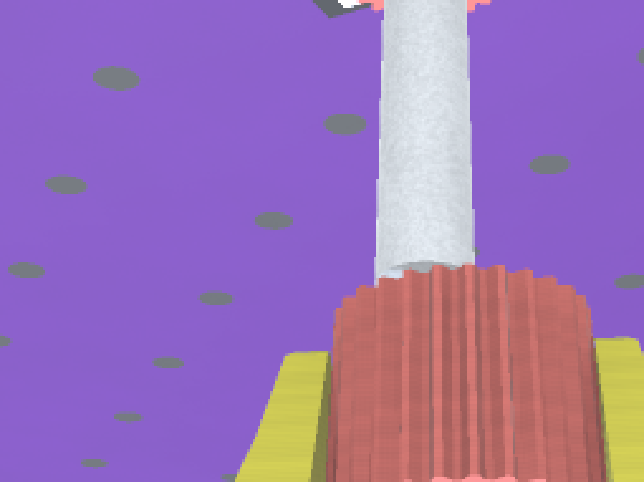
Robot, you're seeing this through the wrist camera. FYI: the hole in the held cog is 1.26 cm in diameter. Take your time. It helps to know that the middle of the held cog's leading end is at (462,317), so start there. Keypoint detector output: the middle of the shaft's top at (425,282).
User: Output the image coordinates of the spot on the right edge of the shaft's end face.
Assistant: (475,281)
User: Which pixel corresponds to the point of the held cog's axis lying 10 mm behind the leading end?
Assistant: (464,423)
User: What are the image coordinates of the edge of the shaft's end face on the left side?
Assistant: (375,283)
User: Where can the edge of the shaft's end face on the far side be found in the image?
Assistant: (425,303)
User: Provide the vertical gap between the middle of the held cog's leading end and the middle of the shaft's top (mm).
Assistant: 8 mm
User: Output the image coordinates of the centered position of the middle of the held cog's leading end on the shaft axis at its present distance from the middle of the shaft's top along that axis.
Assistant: (424,355)
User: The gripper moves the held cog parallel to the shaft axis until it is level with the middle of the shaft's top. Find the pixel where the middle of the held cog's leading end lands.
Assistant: (460,243)
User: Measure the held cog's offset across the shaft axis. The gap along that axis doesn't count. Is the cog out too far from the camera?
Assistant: No
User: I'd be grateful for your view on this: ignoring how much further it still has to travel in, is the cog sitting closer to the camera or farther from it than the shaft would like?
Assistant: closer
